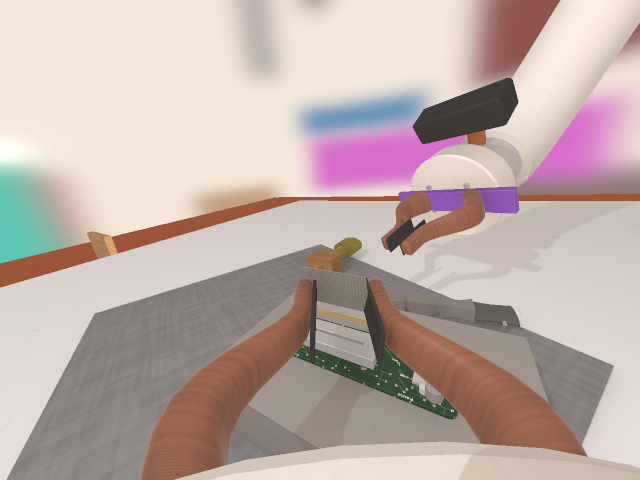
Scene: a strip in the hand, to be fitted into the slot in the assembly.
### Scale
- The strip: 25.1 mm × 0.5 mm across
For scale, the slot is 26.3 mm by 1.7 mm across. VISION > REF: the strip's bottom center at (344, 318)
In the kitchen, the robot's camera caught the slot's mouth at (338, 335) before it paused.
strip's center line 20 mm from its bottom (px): (338, 292)
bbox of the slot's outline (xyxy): [314, 327, 364, 344]
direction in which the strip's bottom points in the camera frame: [0.19, 0.76, 0.62]
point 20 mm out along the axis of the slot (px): (335, 300)
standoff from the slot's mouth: 9 mm
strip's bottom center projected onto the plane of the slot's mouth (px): (345, 335)
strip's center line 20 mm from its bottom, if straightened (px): (341, 281)
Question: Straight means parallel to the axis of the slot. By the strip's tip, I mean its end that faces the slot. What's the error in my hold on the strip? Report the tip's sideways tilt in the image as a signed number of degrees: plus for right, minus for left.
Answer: 5°
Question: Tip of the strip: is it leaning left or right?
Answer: Right.
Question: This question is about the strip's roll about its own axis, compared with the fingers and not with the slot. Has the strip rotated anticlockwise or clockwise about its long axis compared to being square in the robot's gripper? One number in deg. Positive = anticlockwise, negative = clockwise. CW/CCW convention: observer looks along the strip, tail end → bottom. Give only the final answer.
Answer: -22
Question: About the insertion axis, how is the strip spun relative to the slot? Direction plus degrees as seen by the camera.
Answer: CCW 5°
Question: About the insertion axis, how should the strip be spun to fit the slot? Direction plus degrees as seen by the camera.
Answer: CW 5°
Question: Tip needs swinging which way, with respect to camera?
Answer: Toward the camera.
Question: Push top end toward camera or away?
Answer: away
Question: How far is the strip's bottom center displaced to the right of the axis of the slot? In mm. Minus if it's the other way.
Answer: 4
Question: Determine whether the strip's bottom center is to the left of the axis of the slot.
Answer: no
